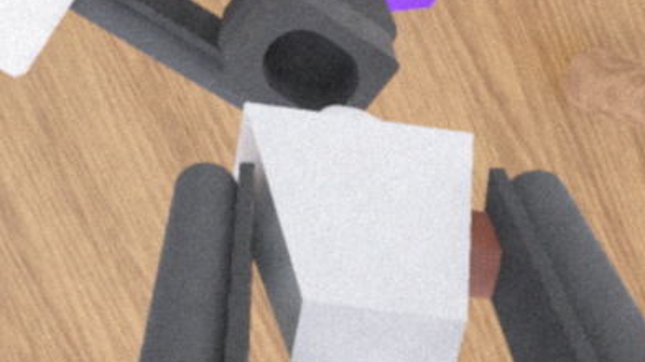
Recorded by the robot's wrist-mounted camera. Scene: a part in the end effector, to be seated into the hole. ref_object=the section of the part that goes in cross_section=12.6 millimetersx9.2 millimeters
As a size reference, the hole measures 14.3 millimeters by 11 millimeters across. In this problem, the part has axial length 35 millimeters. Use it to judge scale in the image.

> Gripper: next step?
Turn the part 26.2° clockwise, as seen from its tail end. Shift the part 3.3 mm left and 3.1 mm to the near side. Then guide it straight in.
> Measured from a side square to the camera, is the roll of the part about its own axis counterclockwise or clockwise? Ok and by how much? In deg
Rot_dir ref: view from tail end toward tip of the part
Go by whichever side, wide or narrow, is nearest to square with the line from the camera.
Clockwise, 18.2°
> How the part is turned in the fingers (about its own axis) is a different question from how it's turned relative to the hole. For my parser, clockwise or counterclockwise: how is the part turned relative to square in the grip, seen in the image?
clockwise
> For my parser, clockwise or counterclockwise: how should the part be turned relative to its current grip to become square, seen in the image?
counterclockwise
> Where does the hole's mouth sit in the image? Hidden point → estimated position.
(311, 71)
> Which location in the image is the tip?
(343, 125)
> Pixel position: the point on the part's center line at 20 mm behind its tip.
(359, 225)
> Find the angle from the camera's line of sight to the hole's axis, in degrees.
27.0°
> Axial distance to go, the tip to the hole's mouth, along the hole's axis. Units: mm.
10.1 mm
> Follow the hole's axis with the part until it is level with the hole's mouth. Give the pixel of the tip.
(337, 88)
